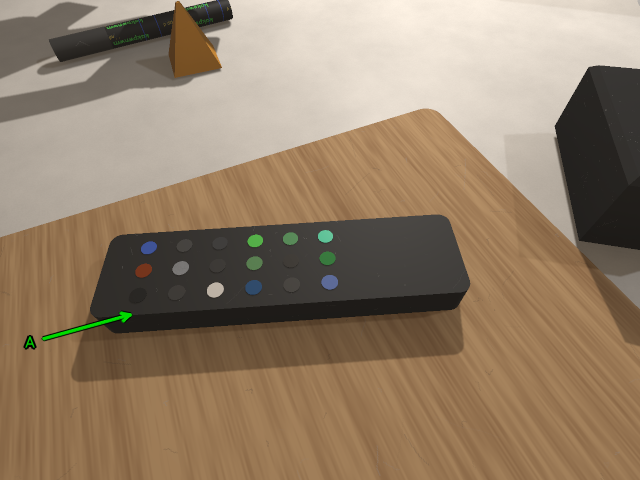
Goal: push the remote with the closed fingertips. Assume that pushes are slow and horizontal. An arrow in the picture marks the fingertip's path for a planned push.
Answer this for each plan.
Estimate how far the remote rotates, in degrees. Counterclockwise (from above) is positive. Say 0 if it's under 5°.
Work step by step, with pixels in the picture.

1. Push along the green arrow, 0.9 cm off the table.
Center of mass: (283, 271)
Path: (43, 338) to (129, 314)
Looking along the push, its line passes 0.1 cm right of the center of mass.
That leaves almost no lever to turn it.
Answer: 0
